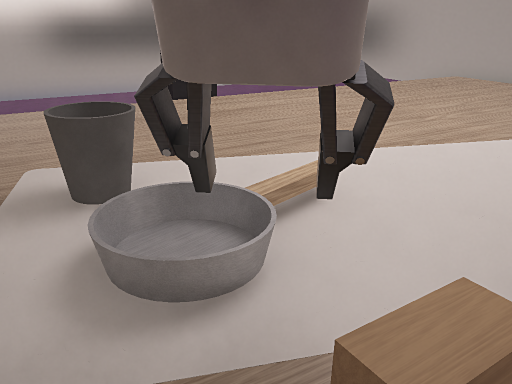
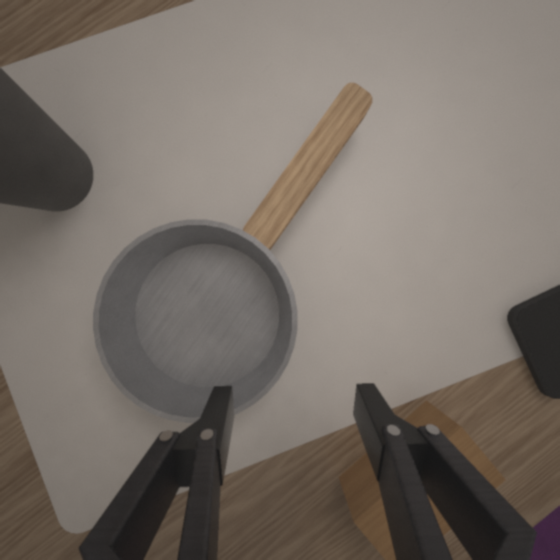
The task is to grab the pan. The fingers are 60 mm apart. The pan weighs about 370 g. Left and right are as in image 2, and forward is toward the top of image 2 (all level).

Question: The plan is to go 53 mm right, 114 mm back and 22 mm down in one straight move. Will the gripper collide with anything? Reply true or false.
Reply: false
